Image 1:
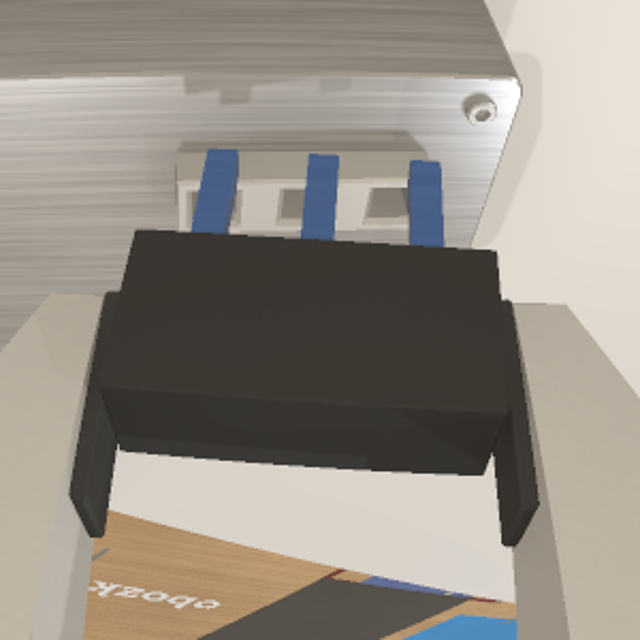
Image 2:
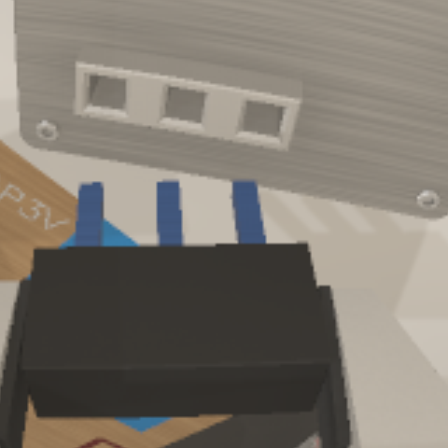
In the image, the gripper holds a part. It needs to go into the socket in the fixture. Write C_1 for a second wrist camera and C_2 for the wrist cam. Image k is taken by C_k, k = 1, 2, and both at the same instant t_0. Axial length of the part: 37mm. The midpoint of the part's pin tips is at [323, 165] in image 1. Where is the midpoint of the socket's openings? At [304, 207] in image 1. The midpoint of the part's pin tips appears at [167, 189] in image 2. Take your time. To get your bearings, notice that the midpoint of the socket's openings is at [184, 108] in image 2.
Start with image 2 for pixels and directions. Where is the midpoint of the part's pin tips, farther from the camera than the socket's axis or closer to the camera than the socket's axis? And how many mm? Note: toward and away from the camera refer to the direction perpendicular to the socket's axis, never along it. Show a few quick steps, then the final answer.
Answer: Image 2: leading end at [167, 189], socket at [184, 108]
Image 1: leading end at [323, 165], socket at [304, 207]
Let g be the gap along the axis, d the offset away from image 2's camera, and s the offset to the right in image 2
s ≈ 0.4 mm
In image 2 it looks 13.1 mm out along the axis: 0.6 g + 0.8 d = 13.1
In image 1 it looks -4.7 mm out along the axis: 0.74 g - 0.65 d - 0.18 s = -4.7
Solving: g = 4.9 mm, d = 12.7 mm
Final answer: Farther, 12.7 mm

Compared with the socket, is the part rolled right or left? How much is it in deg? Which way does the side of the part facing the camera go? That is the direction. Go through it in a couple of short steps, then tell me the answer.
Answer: Across its leading end, its midline runs from [80, 191] to [254, 188]
Matched to the socket, that would run from [80, 185] to [253, 193]
So it's rolled about 5° left
Final answer: Left, 5 degrees
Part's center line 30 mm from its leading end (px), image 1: [305, 377]
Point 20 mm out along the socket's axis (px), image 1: [323, 330]
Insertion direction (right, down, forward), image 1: [-0.11, -0.76, 0.64]
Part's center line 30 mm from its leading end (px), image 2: [174, 349]
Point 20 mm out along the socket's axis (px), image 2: [163, 198]
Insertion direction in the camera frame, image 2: [0.15, -0.73, 0.66]
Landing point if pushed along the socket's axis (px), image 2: [172, 169]
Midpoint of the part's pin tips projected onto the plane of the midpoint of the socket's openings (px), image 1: [318, 137]
